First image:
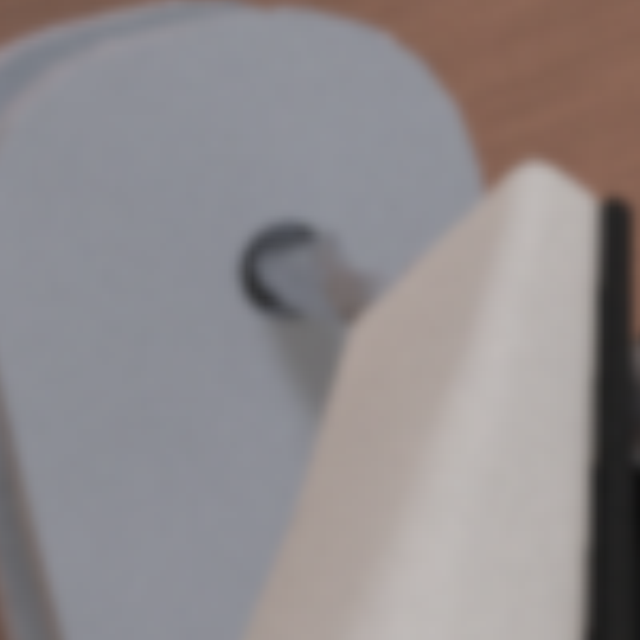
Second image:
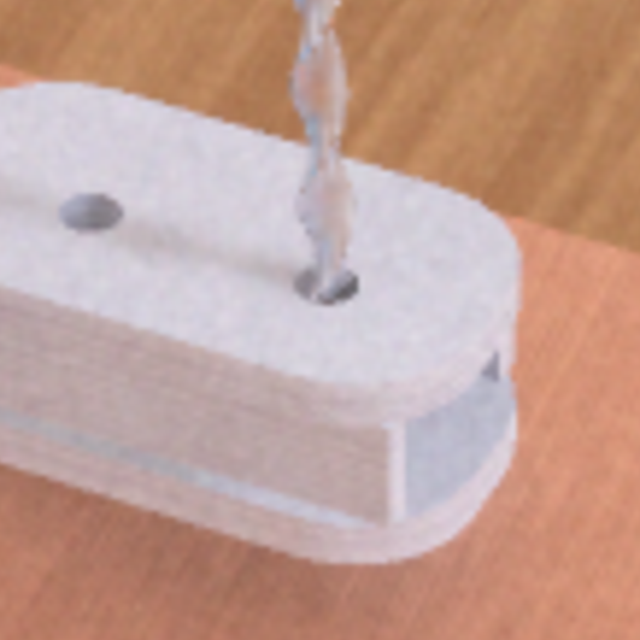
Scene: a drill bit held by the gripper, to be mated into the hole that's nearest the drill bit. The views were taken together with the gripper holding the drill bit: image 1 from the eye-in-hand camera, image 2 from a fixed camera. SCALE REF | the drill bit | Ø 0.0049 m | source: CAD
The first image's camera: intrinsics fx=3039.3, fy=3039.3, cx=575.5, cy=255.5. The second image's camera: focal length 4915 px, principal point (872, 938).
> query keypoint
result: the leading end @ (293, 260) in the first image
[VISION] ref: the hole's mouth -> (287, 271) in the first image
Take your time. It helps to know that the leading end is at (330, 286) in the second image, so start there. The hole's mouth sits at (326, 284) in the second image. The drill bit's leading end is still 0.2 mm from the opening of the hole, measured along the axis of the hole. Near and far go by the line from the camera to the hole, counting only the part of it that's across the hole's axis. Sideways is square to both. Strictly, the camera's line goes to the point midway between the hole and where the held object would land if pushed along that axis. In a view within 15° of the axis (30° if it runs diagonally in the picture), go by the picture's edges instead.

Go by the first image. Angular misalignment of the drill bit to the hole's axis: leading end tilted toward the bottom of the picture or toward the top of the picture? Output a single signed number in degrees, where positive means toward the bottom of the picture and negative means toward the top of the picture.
-0.6
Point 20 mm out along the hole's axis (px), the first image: (407, 317)
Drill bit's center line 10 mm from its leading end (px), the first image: (356, 286)
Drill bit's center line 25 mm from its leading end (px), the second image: (315, 43)
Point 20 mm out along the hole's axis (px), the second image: (325, 90)
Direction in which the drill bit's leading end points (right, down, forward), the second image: [-0.03, 0.70, 0.72]
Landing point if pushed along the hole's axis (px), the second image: (330, 288)
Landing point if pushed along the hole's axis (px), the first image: (292, 260)
